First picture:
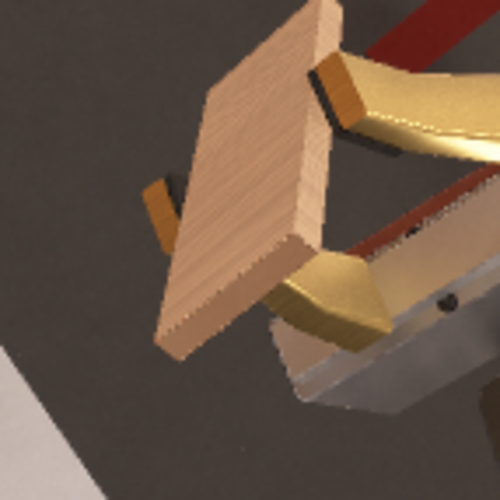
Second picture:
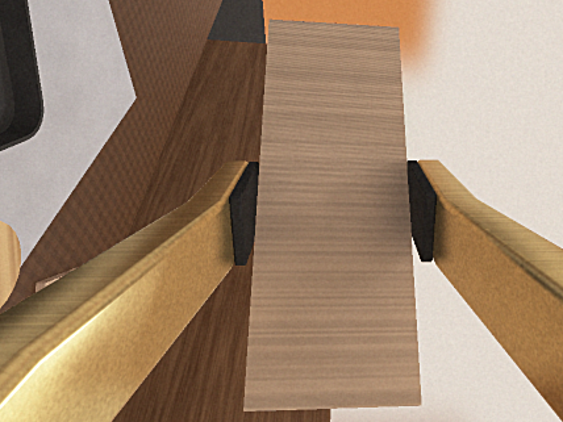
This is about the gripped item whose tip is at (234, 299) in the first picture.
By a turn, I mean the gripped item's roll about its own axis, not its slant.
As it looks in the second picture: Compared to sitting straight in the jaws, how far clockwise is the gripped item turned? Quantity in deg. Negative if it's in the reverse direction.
4
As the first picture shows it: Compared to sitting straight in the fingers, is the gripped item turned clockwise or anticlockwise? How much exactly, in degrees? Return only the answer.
4 deg anticlockwise
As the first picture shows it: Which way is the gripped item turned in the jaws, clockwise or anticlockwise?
anticlockwise
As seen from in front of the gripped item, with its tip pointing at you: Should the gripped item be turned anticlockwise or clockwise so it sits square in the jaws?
clockwise
